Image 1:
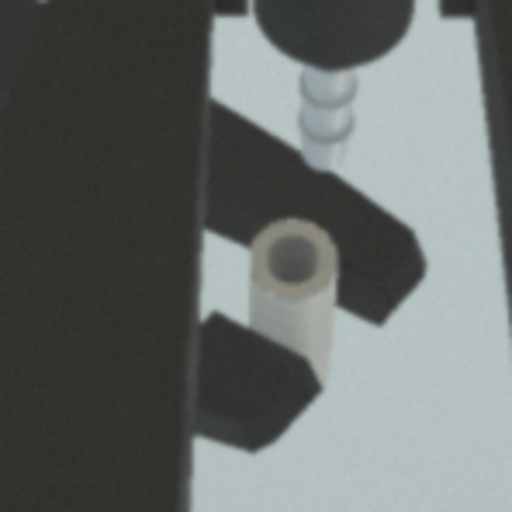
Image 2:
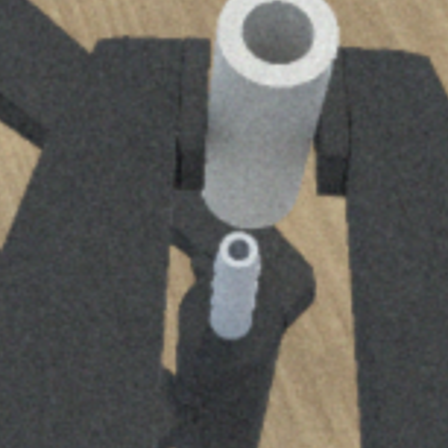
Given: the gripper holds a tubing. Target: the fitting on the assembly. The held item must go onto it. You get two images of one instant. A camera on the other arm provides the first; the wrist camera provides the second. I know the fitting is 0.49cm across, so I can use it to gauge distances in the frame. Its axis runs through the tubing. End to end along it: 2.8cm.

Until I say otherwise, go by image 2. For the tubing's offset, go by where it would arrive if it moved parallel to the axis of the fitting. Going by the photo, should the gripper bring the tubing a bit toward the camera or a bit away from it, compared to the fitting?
A bit away from the camera, 3.1 mm.
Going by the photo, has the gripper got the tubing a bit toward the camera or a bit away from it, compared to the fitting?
A bit toward the camera, 3.1 mm.
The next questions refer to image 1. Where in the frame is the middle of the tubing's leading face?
x=293, y=259
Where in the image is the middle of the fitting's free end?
x=324, y=151
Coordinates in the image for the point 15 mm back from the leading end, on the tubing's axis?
x=291, y=323
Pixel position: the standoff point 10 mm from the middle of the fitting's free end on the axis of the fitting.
x=321, y=208
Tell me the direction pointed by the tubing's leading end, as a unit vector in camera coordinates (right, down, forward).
[0.01, -0.60, -0.80]
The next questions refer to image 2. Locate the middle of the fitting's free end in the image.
x=239, y=249
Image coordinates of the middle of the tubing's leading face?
x=249, y=183
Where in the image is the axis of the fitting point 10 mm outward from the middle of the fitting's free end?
x=243, y=212
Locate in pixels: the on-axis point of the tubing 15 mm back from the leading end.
x=263, y=109
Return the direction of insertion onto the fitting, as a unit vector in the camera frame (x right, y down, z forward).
[-0.05, 0.46, 0.89]
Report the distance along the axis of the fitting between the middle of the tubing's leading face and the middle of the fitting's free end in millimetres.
23.7 mm
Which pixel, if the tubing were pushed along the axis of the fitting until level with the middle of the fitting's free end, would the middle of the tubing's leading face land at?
x=238, y=278
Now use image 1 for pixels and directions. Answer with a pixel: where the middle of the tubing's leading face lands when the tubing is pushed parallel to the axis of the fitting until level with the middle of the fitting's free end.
x=297, y=130
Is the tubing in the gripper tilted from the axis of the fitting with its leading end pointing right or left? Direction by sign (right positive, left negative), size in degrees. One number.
0
